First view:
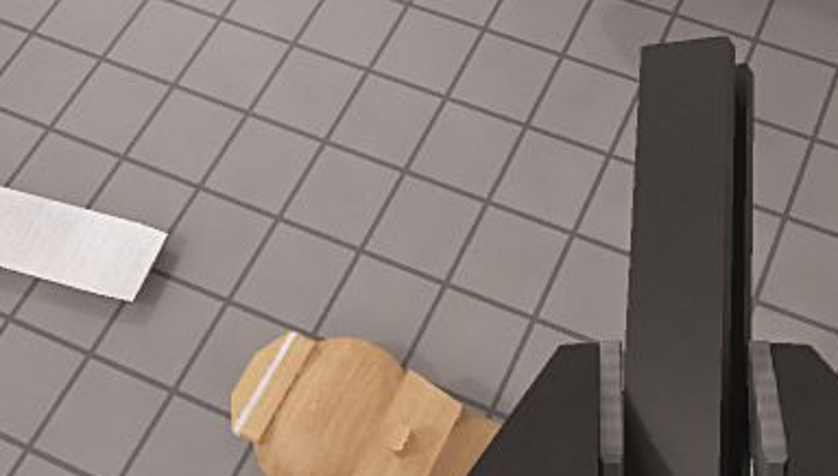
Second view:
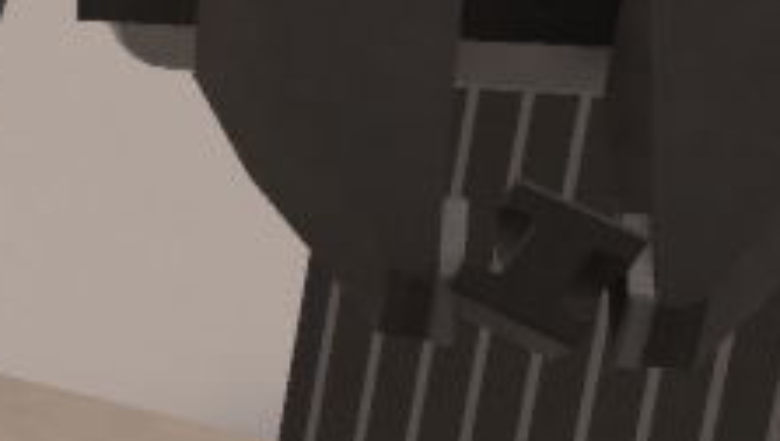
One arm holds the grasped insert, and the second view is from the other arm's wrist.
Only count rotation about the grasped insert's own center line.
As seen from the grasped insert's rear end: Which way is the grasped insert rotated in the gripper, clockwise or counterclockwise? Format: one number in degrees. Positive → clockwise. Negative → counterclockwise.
-23
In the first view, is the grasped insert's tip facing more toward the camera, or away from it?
away
